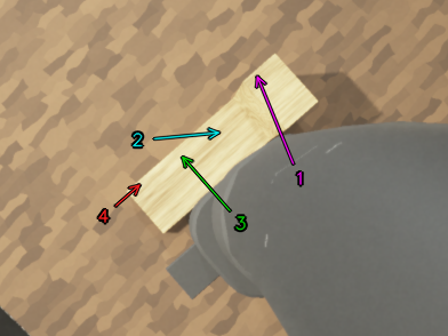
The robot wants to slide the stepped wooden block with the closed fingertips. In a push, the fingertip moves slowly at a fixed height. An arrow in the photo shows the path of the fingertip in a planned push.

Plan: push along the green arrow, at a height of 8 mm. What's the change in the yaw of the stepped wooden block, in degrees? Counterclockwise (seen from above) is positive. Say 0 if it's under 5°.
-34
